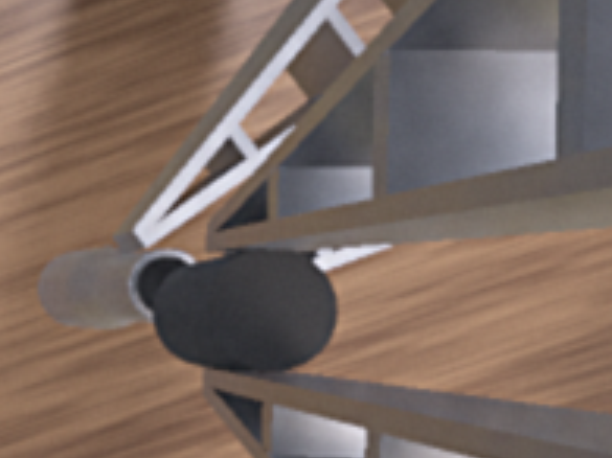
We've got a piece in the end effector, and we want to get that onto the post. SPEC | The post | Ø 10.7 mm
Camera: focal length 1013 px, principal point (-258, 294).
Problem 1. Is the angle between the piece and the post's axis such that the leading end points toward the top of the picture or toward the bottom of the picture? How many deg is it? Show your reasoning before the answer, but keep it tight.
Leading end at (206, 313)
20 mm back along its center line: (270, 309)
If it were straight, that would be at (277, 316)
The difference has a component of 7.5 px toward the top of the picture
At about 9.01 px/mm, that's 7.5 / 9.01 = 0.8 mm
Its tail end leans asin(0.8 / 20) = 2° that way, so its leading end points toward the bottom of the picture
Answer: 2 degrees down
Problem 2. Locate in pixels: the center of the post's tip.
(168, 286)
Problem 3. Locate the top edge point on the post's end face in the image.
(168, 248)
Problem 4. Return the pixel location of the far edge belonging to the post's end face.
(206, 286)
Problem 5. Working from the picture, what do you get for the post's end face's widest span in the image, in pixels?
77
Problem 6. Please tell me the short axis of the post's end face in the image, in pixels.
74
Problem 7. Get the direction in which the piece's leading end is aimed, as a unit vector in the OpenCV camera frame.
[0.10, 0.05, 0.99]
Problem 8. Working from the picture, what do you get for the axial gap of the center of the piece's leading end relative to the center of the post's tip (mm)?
12.7
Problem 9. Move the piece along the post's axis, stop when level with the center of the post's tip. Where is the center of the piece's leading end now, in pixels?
(171, 312)
